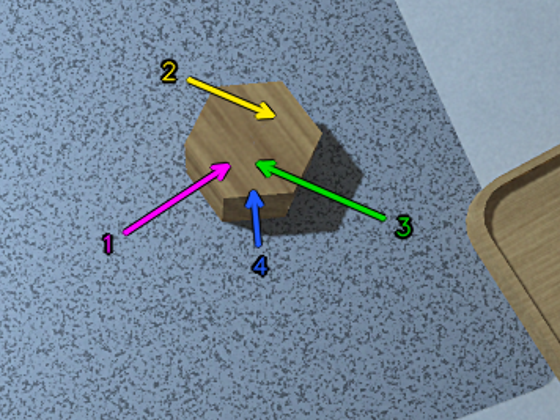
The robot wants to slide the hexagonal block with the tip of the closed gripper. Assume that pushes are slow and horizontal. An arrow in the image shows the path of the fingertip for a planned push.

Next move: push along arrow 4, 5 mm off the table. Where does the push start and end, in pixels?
From (258, 244) to (253, 192)

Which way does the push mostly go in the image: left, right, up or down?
up

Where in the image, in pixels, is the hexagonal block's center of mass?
(250, 154)

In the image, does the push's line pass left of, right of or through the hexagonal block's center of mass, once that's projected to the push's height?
Through it

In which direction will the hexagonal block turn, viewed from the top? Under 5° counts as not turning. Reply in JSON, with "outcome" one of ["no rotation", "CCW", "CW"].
{"outcome": "no rotation"}
